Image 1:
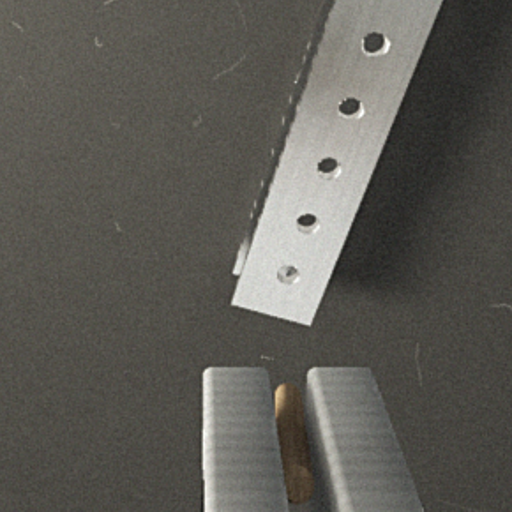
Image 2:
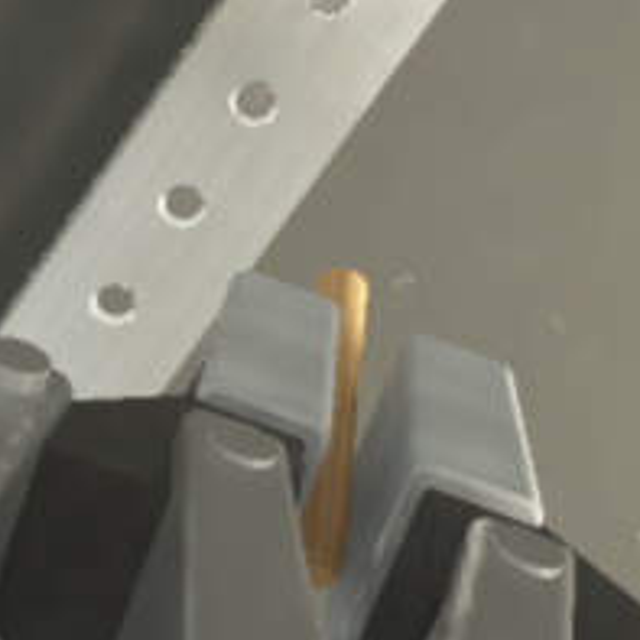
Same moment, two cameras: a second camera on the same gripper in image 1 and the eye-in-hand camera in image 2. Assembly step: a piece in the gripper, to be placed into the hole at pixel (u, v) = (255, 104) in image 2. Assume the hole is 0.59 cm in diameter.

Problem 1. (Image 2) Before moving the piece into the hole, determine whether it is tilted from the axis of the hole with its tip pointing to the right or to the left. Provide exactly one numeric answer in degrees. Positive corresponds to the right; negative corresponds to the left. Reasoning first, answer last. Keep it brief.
Tip at (341, 280)
30 mm back along its center line: (316, 553)
If it were straight, that would be at (365, 415)
The difference has a component of 42.8 px to the left
At about 13.06 px/mm, that's 42.8 / 13.06 = 3.3 mm
Its tail end leans asin(3.3 / 30) = 6° that way, so its tip points to the right
So: 6
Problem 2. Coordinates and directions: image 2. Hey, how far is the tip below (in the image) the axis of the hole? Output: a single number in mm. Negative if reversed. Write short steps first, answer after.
Tip at (341, 280), hole at (255, 104)
Gap along the axis ≈ 60.7 mm
Pushed straight in, it lands at (314, 133)
Its miss has a component of 28.5 px toward the bottom of the picture
Scale that way ≈ 7.13 px/mm
Offset = 28.5 / 7.13 = 4.0 mm
So: 4.0
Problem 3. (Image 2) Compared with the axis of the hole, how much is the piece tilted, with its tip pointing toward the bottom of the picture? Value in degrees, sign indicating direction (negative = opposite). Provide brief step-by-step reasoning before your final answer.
Tip at (341, 280)
30 mm back along its center line: (316, 553)
If it were straight, that would be at (365, 415)
The difference has a component of 159.4 px toward the bottom of the picture
At about 11.87 px/mm, that's 159.4 / 11.87 = 13.4 mm
Its tail end leans asin(13.4 / 30) = 27° that way, so its tip points toward the top of the picture
So: -27
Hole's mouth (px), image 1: (307, 223)
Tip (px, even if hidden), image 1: (288, 395)
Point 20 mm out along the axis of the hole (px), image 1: (315, 267)
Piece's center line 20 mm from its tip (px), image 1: (292, 444)
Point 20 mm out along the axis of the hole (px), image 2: (255, 138)
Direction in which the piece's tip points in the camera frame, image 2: [0.14, -0.65, 0.75]
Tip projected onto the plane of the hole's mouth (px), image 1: (275, 219)
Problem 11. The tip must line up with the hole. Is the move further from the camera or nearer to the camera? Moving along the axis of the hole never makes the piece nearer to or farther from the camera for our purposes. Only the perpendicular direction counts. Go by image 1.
Further
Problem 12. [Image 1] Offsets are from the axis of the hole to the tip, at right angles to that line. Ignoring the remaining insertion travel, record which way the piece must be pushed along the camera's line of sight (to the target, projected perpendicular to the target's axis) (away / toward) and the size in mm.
Away, 2.5 mm
